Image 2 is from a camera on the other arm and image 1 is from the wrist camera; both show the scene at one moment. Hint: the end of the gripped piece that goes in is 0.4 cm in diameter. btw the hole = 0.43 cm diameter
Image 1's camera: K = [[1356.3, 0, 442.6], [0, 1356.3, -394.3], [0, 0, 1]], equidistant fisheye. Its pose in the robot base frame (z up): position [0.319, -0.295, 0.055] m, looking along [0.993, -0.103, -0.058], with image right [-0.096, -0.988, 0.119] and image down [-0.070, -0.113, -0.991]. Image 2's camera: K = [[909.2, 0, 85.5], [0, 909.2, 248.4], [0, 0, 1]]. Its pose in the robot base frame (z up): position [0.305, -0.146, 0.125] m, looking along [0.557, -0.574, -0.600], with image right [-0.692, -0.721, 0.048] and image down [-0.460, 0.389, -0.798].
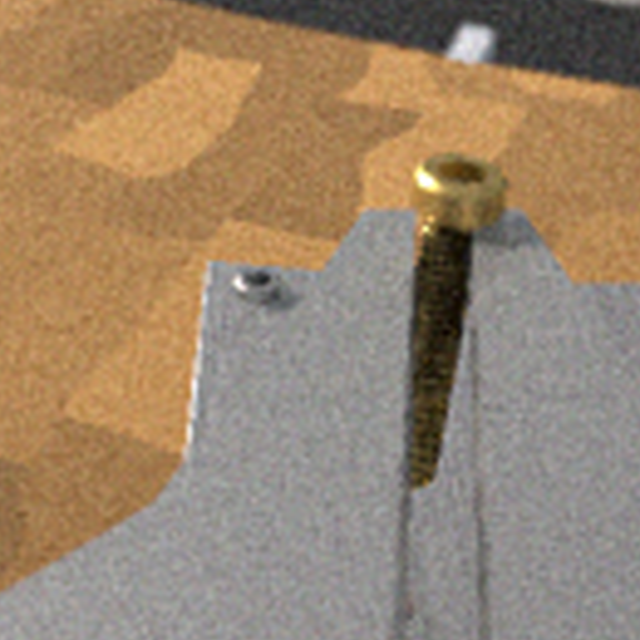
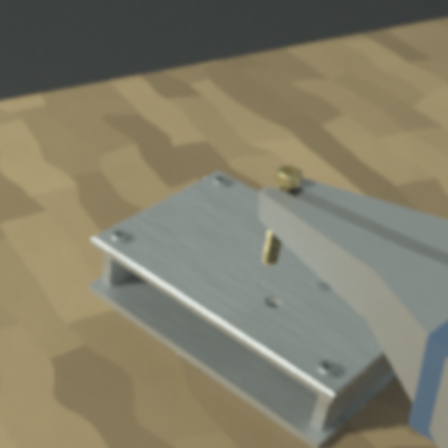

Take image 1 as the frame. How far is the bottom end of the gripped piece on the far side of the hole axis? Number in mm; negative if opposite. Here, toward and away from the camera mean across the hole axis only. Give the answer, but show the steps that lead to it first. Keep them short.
Image 1: lower end at [409, 474], hole at [391, 603]
Image 2: lower end at [269, 261], hole at [273, 301]
Let g be the gap along the axis, d the offset away from image 1's camera, and s the offset to the right in image 1
s ≈ -0.2 mm
In image 1 it looks 10.1 mm out along the axis: 0.7 g + 0.71 d = 10.1
In image 2 it looks -3.0 mm across the axis (right is positive): -0.78 d + 0.62 s = -3.0
Solving: g = 10.7 mm, d = 3.7 mm
Answer: 3.7
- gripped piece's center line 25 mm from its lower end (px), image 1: [460, 189]
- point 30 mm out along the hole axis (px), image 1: [439, 289]
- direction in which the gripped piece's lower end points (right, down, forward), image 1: [-0.14, 0.99, 0.05]
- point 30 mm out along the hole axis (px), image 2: [294, 204]
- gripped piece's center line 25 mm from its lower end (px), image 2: [288, 176]
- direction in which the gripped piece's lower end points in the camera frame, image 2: [-0.06, 0.81, 0.59]
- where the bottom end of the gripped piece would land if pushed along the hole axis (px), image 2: [262, 293]
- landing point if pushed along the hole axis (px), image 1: [394, 571]

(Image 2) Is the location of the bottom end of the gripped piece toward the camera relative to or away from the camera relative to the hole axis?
away

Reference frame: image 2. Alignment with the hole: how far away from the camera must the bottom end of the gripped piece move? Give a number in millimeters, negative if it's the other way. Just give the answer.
-2.2
